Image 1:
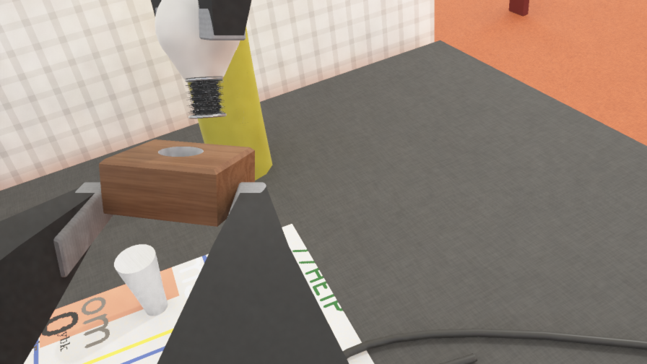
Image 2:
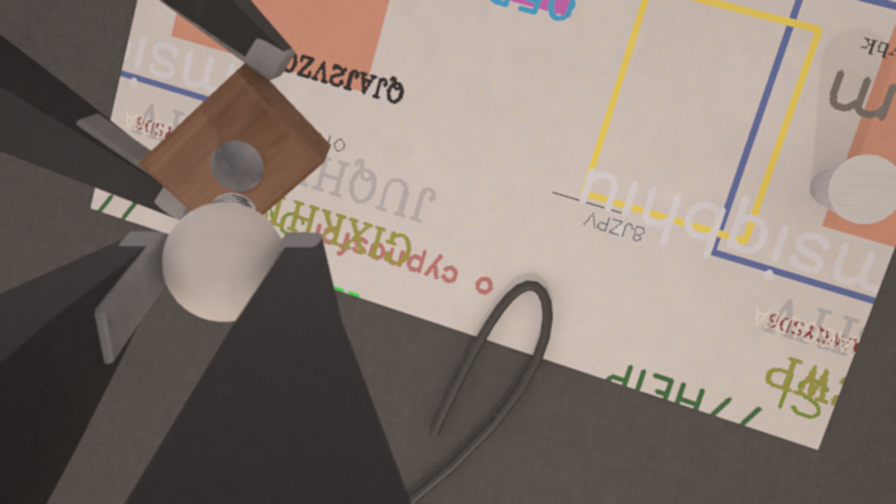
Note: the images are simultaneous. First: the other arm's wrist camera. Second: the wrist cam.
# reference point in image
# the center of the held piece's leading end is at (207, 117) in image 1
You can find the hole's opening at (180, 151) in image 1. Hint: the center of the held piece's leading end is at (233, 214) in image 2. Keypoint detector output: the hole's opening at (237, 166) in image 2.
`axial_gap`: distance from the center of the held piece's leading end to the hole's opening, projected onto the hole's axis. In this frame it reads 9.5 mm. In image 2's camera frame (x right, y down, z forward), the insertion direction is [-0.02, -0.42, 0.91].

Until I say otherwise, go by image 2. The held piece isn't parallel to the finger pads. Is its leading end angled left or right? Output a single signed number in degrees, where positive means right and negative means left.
-10
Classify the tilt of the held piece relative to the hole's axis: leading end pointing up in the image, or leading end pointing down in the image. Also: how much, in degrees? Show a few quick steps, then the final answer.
Leading end at (233, 214)
30 mm back along its center line: (224, 268)
If it were straight, that would be at (199, 268)
The difference has a component of 0.9 px down in the image
At about 4.34 px/mm, that's 0.9 / 4.34 = 0.2 mm
Its rear end leans asin(0.2 / 30) = 0° that way
So: 0°
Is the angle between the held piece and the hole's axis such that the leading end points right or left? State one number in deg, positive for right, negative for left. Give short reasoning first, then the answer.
Leading end at (233, 214)
30 mm back along its center line: (224, 268)
If it were straight, that would be at (199, 268)
The difference has a component of 24.1 px right
At about 4.79 px/mm, that's 24.1 / 4.79 = 5.0 mm
Its rear end leans asin(5.0 / 30) = 10° that way, so its leading end points left
So: -10
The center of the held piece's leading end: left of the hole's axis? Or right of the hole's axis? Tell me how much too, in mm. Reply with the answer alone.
right, 0.2 mm
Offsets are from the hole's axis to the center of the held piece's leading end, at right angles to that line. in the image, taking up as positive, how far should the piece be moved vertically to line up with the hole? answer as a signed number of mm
+9.1 mm
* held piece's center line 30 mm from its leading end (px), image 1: (198, 16)
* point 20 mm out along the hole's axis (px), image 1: (178, 84)
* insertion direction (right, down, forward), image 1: [-0.03, 0.96, 0.28]
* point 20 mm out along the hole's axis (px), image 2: (216, 194)
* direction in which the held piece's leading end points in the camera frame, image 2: [-0.18, -0.42, 0.89]
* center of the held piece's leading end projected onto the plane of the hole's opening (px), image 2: (241, 200)
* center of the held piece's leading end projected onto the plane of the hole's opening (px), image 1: (208, 147)
